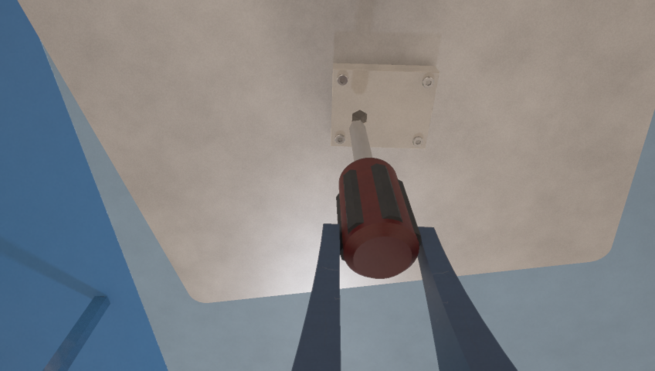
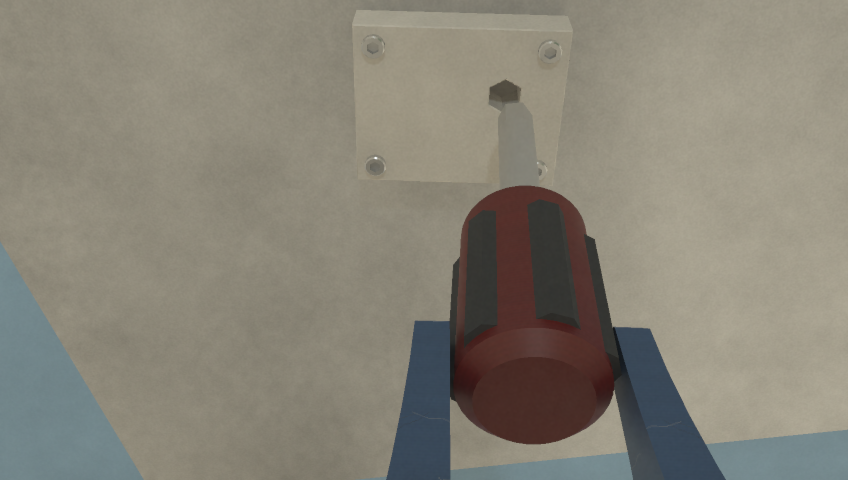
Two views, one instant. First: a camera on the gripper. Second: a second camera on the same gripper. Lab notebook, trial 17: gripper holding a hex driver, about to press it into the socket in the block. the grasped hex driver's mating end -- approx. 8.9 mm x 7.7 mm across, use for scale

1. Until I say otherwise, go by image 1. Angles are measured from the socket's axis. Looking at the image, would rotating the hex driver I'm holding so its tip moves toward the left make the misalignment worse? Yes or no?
Yes
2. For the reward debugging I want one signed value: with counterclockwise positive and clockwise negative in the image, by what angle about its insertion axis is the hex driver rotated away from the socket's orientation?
-21°
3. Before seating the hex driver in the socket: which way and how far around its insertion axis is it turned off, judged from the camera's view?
clockwise 21°
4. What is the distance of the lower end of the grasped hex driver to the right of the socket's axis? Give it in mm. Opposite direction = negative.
-1.9
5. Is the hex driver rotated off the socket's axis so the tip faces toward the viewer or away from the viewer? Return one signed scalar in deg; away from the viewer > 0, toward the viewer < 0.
-1
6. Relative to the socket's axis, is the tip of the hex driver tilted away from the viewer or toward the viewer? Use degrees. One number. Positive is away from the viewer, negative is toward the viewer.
-1
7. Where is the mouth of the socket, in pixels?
(359, 117)
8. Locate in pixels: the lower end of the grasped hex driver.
(357, 126)
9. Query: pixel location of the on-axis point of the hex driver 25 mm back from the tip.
(361, 147)
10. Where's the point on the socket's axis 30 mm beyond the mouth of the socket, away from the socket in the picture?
(362, 141)
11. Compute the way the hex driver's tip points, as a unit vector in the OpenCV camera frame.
[-0.01, -0.55, 0.83]
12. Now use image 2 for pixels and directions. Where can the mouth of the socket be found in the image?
(504, 96)
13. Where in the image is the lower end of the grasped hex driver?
(514, 115)
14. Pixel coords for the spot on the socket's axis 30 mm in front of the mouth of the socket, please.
(511, 148)
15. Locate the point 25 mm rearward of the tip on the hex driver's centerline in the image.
(517, 161)
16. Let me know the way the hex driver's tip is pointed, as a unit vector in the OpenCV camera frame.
[0.07, -0.56, 0.82]
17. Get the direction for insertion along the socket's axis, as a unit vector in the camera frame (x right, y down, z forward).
[0.03, -0.57, 0.82]
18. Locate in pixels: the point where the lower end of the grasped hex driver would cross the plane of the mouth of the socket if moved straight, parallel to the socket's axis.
(511, 96)
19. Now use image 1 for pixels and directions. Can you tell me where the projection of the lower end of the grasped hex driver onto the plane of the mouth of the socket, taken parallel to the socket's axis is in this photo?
(356, 118)
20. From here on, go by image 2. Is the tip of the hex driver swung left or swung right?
It's swung right.
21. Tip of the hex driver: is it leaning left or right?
Right.
